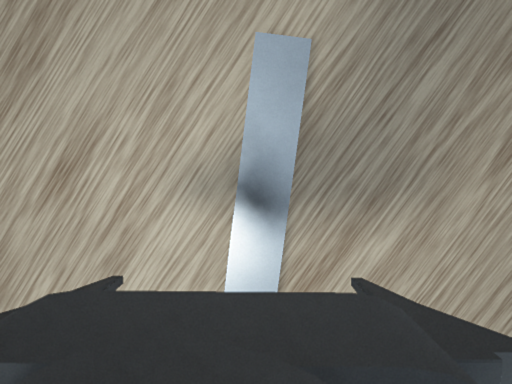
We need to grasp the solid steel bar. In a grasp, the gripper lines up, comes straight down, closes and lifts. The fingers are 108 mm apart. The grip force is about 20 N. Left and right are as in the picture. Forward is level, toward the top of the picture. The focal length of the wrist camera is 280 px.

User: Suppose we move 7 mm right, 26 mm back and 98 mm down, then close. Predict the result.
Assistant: It swings in the fingers, since they grip too far from its center of mass.

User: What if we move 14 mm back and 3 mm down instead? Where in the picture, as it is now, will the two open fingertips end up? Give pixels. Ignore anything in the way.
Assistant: [127, 306] and [348, 307]

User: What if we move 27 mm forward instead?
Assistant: [121, 222] and [352, 224]

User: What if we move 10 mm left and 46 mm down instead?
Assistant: [142, 250] and [310, 252]

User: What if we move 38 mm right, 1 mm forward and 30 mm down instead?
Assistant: [213, 256] and [399, 257]
